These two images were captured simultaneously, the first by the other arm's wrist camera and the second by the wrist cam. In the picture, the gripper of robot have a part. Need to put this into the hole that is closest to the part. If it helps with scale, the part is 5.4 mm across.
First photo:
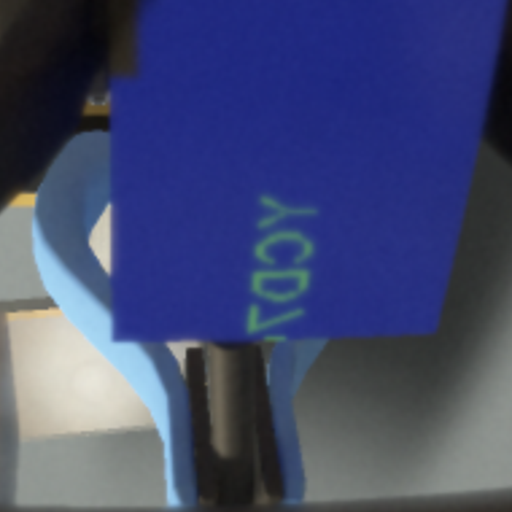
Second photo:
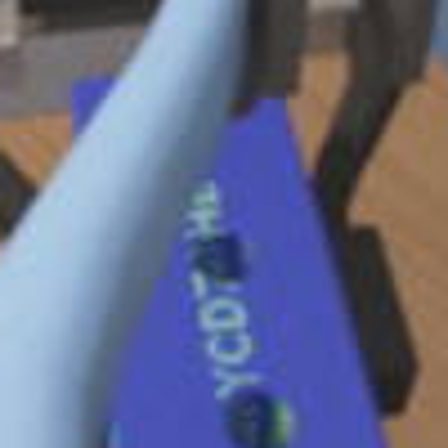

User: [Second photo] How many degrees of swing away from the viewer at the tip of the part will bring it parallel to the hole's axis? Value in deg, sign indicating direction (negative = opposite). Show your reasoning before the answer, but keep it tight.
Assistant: Tip at (229, 95)
10 mm back along its center line: (244, 26)
If it were straight, that would be at (232, 19)
The difference has a component of 5.0 px toward the viewer
At about 8.43 px/mm, that's 5.0 / 8.43 = 0.6 mm
Its rear end leans asin(0.6 / 10) = 3° that way, so its tip points away from the viewer
Answer: -3

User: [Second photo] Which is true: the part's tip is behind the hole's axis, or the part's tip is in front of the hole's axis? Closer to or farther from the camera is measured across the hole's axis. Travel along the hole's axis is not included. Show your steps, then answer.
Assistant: The second photo: tip at (229, 95), hole at (224, 254)
The first photo: tip at (231, 332), hole at (259, 142)
Let g be the gap along the axis, d the offset away from the second photo's camera, and s the offset to the right in the second photo
s ≈ -0.3 mm
In the second photo it looks 13.9 mm out along the axis: 0.56 g + 0.83 d = 13.9
In the first photo it looks 21.7 mm out along the axis: 0.8 g + 0.55 d - 0.22 s = 21.7
Solving: g = 29.0 mm, d = -2.8 mm
Answer: In front
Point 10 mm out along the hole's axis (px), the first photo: (252, 221)
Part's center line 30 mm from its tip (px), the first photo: (234, 472)
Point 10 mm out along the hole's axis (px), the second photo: (227, 197)
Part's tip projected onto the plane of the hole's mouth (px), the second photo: (220, 275)
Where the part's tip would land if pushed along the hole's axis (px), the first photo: (247, 128)

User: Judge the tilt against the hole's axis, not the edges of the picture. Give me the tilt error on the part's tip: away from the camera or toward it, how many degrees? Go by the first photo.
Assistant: Toward the camera, 5°

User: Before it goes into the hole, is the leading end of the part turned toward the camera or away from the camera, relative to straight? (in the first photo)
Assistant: toward
